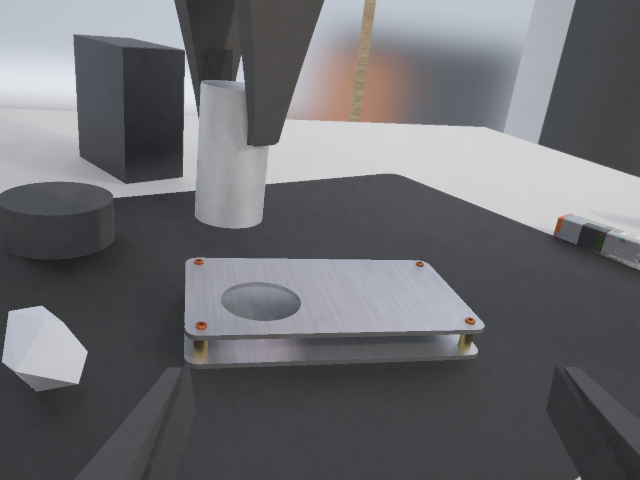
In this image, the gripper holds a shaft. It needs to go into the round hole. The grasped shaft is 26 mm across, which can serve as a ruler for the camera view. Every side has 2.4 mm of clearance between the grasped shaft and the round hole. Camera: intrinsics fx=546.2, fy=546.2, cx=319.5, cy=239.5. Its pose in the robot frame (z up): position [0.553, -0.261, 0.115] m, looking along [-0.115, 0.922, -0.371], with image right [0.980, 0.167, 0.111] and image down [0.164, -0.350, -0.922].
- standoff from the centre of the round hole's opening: 0.0272 m
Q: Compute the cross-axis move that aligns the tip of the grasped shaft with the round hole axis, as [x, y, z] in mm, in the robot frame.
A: [18.5, -12.4, 0.0]
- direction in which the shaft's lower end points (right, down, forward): [-0.13, 0.93, 0.36]
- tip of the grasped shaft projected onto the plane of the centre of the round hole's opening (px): (225, 278)
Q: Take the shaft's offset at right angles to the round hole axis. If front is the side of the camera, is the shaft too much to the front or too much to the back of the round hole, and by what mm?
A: Too much to the back, 16.8 mm.
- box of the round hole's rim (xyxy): [220, 282, 300, 320]
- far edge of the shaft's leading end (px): (230, 205)
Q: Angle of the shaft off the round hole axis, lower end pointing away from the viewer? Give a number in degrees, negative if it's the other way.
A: -1
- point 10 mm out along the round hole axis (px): (263, 276)
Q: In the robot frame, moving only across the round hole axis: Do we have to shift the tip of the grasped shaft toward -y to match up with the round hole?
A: yes
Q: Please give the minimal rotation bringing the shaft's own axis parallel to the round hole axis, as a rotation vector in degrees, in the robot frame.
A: [1, -1, 0]
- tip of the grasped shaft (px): (228, 216)
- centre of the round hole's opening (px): (261, 300)
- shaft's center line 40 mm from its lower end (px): (236, 113)
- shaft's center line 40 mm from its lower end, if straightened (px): (234, 113)
